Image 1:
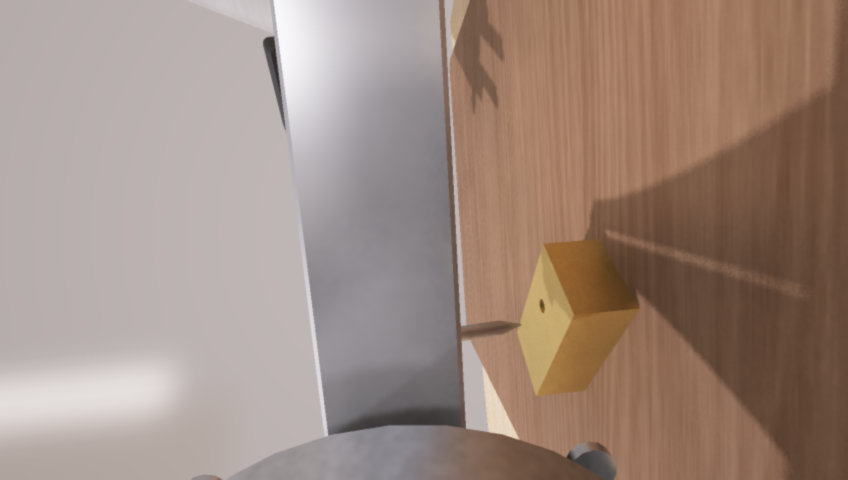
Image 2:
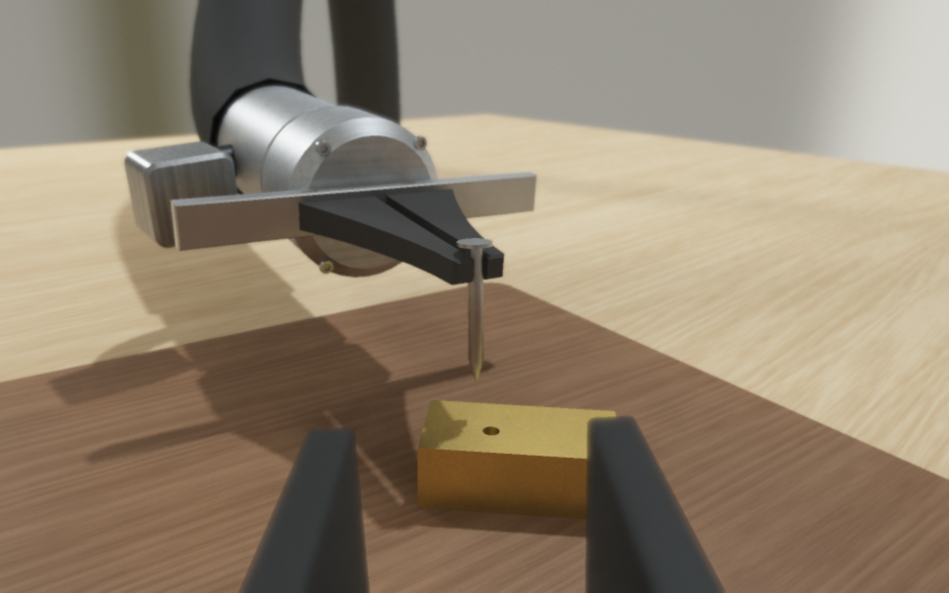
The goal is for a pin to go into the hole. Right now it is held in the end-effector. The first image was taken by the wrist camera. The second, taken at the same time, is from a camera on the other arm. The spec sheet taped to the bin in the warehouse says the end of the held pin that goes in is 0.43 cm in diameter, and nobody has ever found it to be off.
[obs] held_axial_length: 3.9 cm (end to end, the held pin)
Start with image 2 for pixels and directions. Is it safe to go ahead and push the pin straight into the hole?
No. Tilt the pin's back end 3° to the right and 5° nearer to the camera, pivoting on its tip. Shift the pin 4.5 mm to the right and 8.9 mm nearer to the camera. Then guide it straight in.
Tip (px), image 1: (521, 324)
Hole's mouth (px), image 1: (542, 306)
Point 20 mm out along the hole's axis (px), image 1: (481, 311)
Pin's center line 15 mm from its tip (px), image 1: (472, 331)
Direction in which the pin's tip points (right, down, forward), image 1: [0.98, -0.10, 0.16]
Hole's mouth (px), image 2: (491, 430)
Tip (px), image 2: (476, 380)
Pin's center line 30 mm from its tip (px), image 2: (475, 273)
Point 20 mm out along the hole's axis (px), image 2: (494, 362)
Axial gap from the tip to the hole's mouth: 10.1 mm
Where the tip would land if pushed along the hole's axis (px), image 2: (475, 413)
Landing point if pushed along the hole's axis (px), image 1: (554, 321)

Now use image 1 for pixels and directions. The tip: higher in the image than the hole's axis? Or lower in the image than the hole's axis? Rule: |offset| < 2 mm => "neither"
Lower

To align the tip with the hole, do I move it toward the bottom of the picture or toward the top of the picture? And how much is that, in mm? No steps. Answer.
Up, 5.0 mm

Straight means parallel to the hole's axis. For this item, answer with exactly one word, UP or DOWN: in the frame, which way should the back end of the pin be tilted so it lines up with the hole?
UP

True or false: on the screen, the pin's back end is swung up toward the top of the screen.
False
